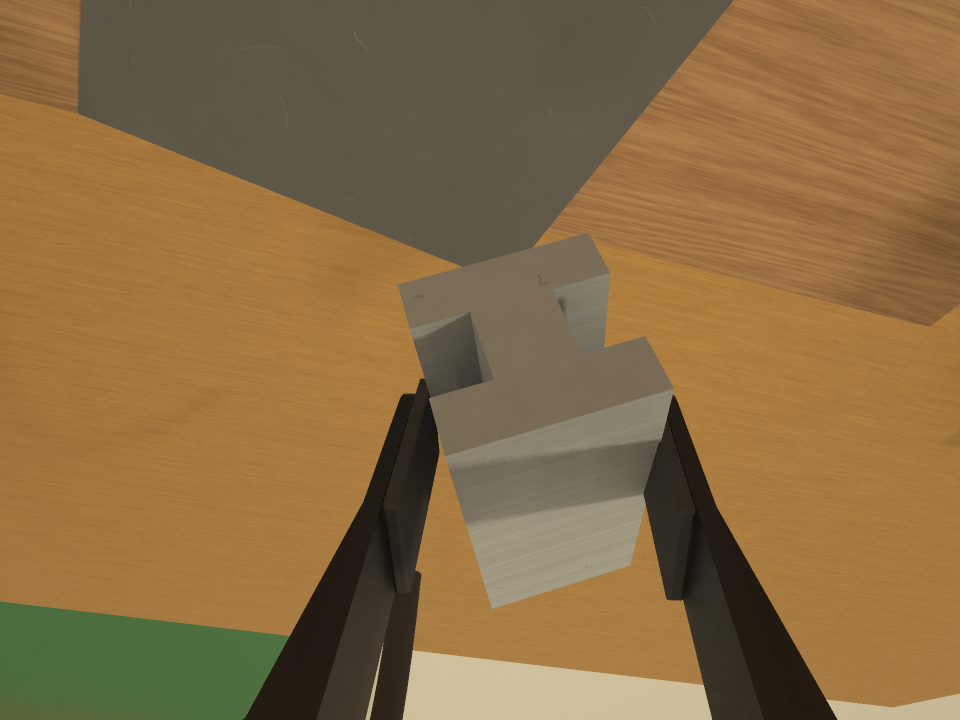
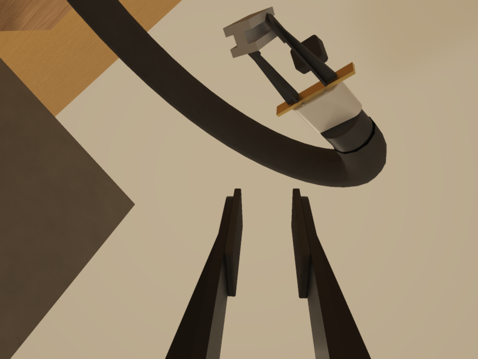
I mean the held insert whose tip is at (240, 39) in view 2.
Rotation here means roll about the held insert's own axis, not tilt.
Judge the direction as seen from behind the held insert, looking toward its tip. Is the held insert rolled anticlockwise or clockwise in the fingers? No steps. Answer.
anticlockwise
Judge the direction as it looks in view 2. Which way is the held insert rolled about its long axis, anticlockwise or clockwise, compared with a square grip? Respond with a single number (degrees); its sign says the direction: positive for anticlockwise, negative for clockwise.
-18
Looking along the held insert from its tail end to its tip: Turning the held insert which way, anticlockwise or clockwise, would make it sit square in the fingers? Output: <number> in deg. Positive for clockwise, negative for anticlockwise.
18
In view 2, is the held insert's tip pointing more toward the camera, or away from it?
toward
